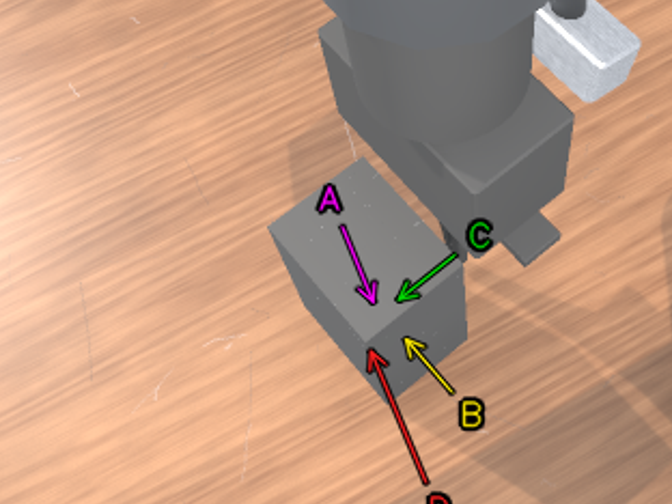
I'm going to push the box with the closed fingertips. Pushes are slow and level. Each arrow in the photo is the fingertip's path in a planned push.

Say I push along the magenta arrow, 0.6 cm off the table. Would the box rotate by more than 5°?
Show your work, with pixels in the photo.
The push goes from [342, 226] to [373, 301].
In the photo, it goes mostly down.
The center of mass is at [375, 287]. Projected to the push's height, it's at [384, 318].
The push's line passes through the center of mass.
Pushing down, through the center of mass, slides it with almost no turn.
Answer: No.
